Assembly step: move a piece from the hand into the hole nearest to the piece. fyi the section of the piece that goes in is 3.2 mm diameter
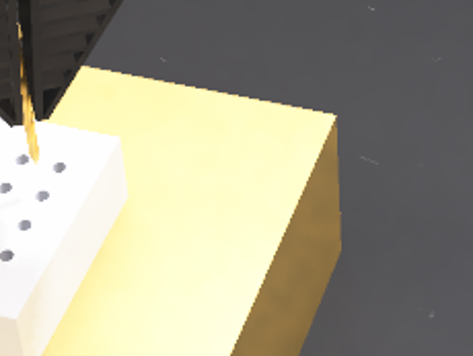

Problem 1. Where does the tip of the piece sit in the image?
(36, 165)

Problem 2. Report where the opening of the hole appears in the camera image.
(42, 195)

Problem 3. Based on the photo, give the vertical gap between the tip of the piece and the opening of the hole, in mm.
12 mm

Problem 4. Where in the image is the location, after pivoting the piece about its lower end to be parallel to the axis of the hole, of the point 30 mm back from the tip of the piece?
(23, 92)

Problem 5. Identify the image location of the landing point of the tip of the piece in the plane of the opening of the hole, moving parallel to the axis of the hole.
(41, 194)

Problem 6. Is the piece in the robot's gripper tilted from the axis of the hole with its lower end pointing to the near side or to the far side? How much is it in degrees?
Far side, 0.3°

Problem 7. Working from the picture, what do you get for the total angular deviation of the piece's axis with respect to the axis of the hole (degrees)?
0.3°
